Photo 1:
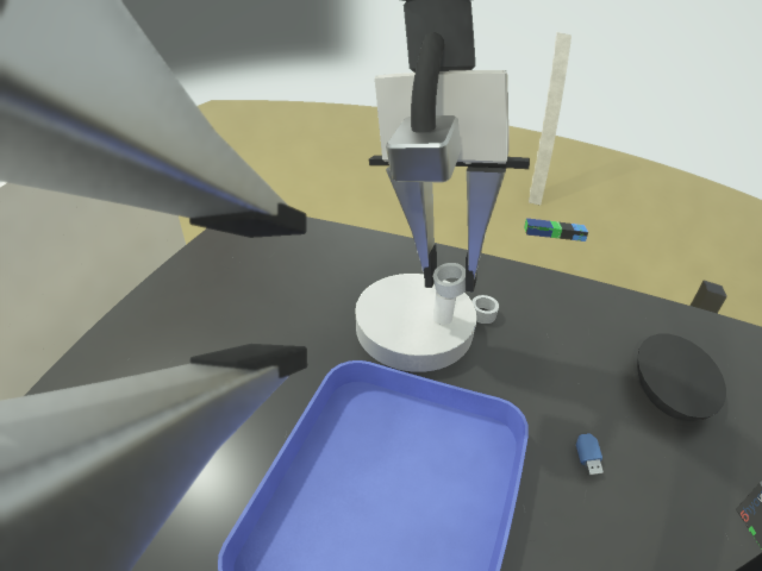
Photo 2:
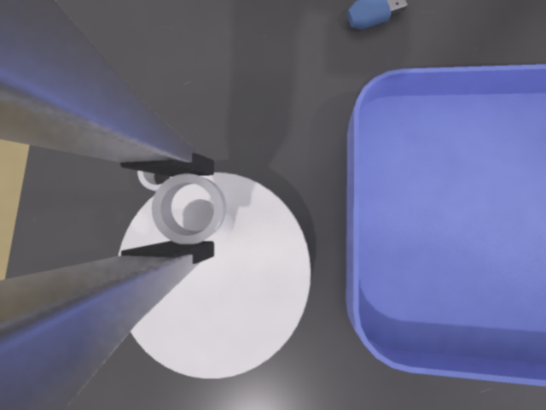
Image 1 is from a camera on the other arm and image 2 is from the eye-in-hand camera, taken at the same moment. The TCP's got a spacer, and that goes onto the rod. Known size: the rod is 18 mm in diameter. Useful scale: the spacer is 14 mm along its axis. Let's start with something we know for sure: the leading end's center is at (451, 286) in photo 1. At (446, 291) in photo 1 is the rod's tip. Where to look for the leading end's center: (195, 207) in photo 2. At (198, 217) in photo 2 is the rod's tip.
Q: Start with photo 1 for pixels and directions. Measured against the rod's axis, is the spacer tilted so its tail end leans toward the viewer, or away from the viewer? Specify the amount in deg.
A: Toward, 8°
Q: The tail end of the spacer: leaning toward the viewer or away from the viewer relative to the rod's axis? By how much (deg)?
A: Toward, 8°
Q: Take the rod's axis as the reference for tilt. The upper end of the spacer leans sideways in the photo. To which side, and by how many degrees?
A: Left, 12°
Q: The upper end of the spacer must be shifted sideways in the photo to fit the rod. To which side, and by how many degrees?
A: Right, 12°
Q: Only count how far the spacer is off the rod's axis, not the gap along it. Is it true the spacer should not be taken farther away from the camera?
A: No
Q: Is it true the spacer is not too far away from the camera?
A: Yes
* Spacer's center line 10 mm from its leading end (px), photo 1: (450, 277)
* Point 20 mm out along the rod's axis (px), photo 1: (449, 273)
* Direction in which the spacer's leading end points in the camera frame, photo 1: [0.22, 0.70, 0.68]
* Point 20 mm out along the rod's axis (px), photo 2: (179, 211)
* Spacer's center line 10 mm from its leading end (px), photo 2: (189, 208)
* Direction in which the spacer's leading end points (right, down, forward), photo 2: [-0.04, -0.04, 1.00]
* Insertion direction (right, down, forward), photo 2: [0.13, 0.16, 0.98]
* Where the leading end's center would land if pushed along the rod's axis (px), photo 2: (201, 210)
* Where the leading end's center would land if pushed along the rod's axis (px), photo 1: (450, 293)
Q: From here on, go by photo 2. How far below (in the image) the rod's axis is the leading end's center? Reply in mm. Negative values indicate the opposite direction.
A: -4
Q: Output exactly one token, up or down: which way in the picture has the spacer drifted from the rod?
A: up
